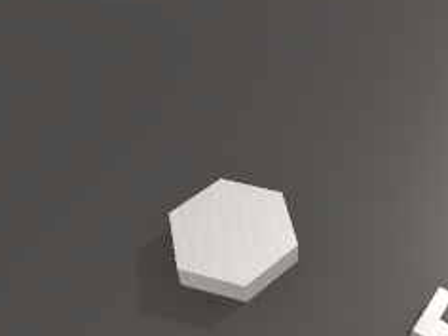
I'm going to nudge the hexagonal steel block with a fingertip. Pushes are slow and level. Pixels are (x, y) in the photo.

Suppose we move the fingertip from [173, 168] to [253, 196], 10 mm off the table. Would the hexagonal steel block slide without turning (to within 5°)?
No
